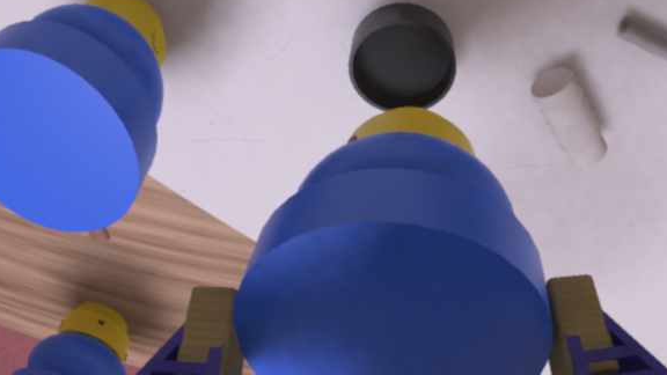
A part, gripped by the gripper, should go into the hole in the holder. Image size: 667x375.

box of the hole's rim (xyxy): [352, 23, 452, 111]
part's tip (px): [411, 151]
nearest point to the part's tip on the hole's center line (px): [401, 137]
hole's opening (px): [402, 69]
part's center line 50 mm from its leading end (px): [397, 278]
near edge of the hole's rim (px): [402, 23]
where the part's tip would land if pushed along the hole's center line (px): [410, 81]

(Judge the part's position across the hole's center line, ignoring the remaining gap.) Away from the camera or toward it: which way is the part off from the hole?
away

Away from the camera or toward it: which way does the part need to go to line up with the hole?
toward
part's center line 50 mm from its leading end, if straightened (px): [411, 294]

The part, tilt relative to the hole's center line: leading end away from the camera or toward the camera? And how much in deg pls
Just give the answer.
away, 5 degrees

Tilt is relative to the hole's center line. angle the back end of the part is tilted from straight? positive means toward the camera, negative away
+5°
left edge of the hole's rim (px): [352, 68]

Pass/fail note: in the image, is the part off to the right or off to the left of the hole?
Off to the right

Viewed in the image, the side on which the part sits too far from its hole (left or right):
Right
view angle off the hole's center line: 30 degrees
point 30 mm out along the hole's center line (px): [401, 124]

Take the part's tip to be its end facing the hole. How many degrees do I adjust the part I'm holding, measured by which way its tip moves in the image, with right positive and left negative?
-3°
